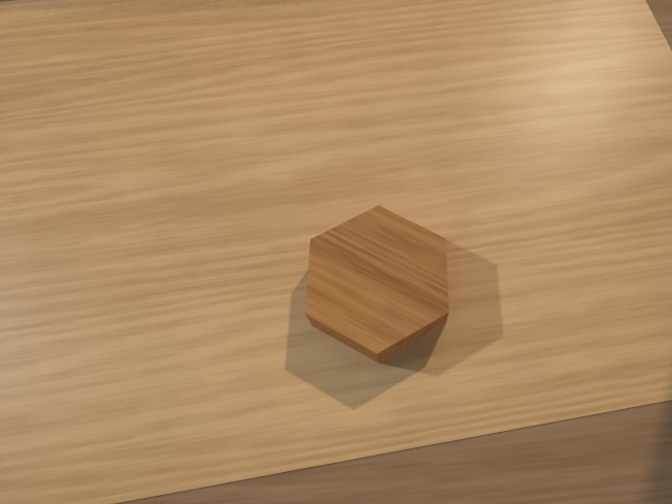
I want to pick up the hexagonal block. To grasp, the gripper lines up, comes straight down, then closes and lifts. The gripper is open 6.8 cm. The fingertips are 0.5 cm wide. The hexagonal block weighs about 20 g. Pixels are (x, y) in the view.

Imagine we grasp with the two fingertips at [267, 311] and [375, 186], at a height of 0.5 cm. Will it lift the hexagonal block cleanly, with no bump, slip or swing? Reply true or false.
false
